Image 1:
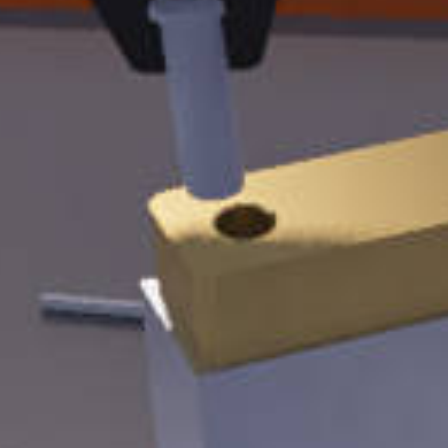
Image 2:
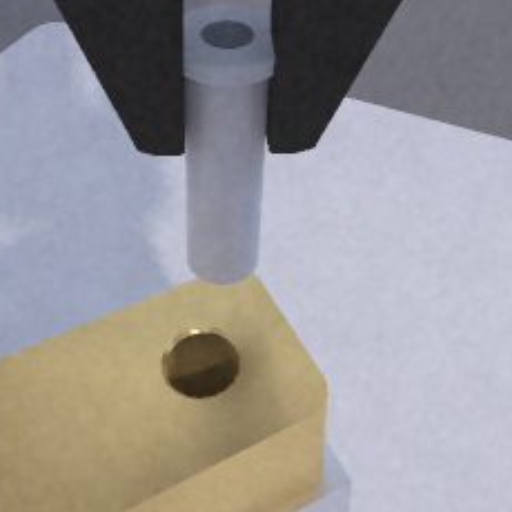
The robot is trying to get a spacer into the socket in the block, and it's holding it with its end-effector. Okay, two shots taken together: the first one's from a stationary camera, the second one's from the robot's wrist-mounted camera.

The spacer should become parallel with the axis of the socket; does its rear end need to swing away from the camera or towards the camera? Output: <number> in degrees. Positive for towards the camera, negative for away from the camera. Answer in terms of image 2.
0

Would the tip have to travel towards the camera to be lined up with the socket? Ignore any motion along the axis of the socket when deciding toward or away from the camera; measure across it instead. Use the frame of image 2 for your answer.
Yes

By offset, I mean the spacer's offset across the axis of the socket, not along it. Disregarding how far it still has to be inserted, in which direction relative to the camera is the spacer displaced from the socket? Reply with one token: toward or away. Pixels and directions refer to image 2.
away
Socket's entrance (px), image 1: (244, 221)
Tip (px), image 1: (215, 185)
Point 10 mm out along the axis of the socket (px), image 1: (240, 158)
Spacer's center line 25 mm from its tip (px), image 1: (190, 18)
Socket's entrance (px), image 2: (202, 361)
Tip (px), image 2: (222, 256)
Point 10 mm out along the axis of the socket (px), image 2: (196, 301)
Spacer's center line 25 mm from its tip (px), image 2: (226, 69)
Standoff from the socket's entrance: 9.6 mm
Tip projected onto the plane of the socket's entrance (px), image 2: (226, 313)
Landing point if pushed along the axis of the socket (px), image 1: (220, 246)
